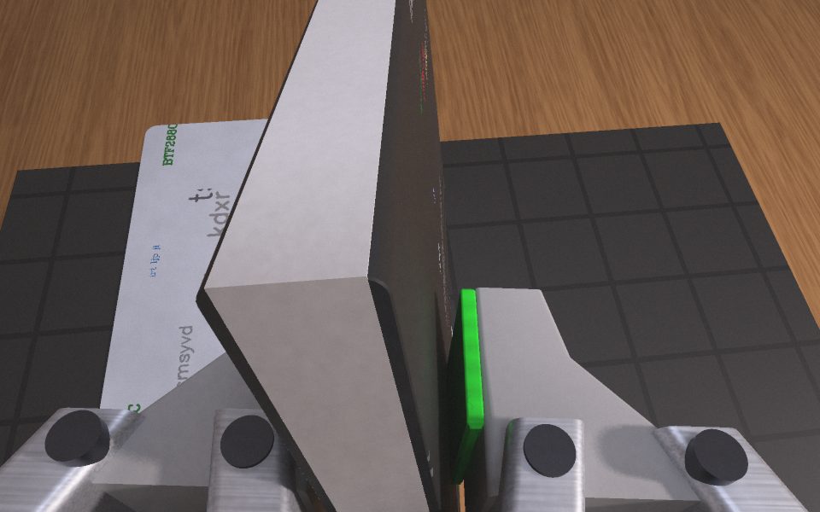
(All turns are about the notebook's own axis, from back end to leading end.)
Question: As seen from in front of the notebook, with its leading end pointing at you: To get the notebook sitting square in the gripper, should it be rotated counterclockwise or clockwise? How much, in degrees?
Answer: 9 degrees counterclockwise
